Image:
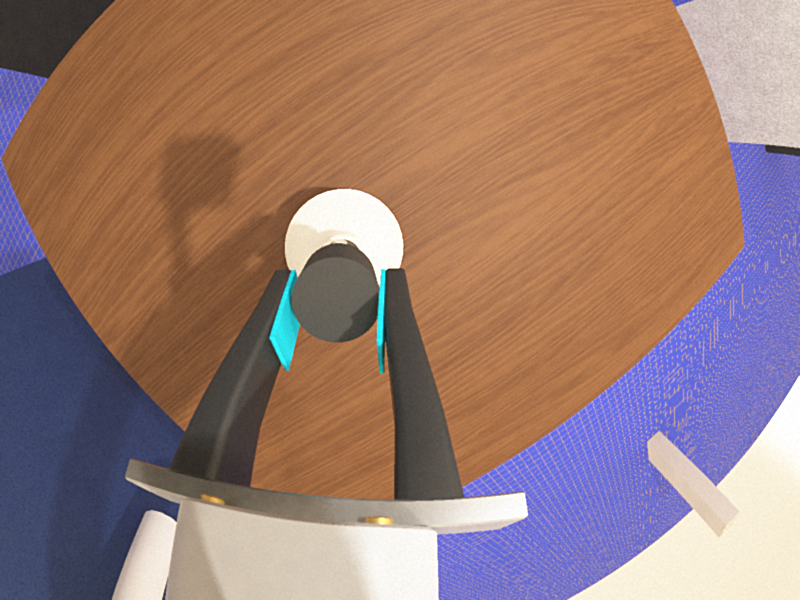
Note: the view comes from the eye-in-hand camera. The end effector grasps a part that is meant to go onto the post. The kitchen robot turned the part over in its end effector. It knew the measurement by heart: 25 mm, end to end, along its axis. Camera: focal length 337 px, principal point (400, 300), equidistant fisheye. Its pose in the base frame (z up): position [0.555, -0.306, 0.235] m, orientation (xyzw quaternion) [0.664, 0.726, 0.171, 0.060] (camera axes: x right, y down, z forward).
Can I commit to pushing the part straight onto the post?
Yes. It's lined up and straight, so push it straight on.

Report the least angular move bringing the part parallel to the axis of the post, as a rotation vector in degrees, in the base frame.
[0, 0, 0]

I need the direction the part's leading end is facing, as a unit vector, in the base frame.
[-0.01, 0.00, -1.00]

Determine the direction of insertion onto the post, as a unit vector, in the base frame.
[0.00, 0.00, -1.00]

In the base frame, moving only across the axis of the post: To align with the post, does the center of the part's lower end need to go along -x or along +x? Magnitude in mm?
0.1 mm -x

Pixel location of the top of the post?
(342, 257)

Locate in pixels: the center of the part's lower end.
(338, 279)

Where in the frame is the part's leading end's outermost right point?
(375, 277)

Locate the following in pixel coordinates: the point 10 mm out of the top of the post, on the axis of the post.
(342, 262)

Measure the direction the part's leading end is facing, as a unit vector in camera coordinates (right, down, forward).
[-0.14, -0.33, 0.93]

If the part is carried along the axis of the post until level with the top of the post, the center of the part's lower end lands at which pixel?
(341, 257)
